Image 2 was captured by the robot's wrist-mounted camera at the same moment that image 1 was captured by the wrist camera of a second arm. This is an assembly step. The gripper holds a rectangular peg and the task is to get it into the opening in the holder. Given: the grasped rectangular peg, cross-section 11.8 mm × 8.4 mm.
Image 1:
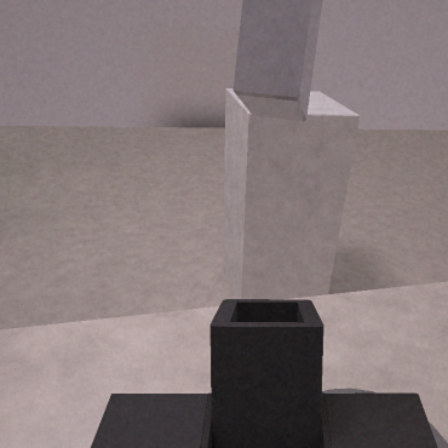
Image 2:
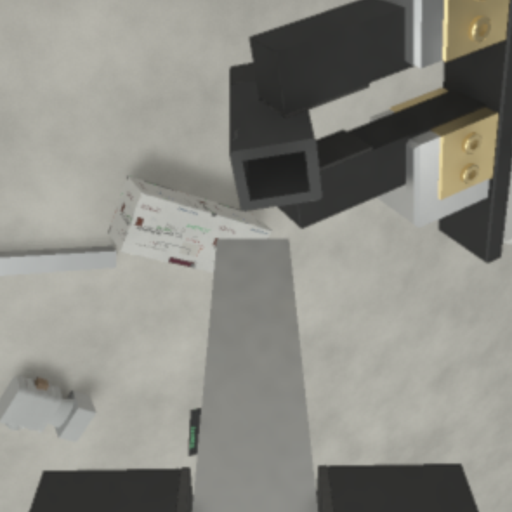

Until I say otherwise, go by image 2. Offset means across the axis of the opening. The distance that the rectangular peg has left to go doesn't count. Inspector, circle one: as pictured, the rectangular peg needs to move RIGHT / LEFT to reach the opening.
Right

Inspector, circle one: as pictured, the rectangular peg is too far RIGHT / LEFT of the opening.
Left

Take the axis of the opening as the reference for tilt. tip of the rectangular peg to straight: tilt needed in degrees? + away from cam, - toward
-7°

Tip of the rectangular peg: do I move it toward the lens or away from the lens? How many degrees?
Toward the lens, 7°

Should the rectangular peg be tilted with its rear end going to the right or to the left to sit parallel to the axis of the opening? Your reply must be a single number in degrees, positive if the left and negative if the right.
-1

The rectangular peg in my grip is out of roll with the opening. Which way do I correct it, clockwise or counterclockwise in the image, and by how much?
Counterclockwise, by 9°.

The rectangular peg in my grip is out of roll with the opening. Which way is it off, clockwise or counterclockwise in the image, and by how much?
Clockwise, by 9°.
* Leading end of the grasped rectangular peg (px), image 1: (272, 109)
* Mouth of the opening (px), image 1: (267, 311)
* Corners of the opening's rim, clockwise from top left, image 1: (236, 302), (297, 302), (304, 322), (229, 322)
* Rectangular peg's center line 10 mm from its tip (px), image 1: (282, 31)
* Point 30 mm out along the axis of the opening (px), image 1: (269, 75)
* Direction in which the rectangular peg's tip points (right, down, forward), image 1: [-0.13, 0.98, 0.16]
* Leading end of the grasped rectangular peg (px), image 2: (253, 260)
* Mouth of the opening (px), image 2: (276, 176)
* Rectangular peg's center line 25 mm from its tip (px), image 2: (253, 351)
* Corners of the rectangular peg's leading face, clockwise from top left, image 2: (216, 237), (288, 237), (287, 281), (218, 281)
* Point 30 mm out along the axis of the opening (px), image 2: (287, 267)
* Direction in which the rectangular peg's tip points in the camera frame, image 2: [-0.03, -0.59, 0.81]
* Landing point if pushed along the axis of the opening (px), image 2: (249, 178)
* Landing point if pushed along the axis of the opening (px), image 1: (270, 303)
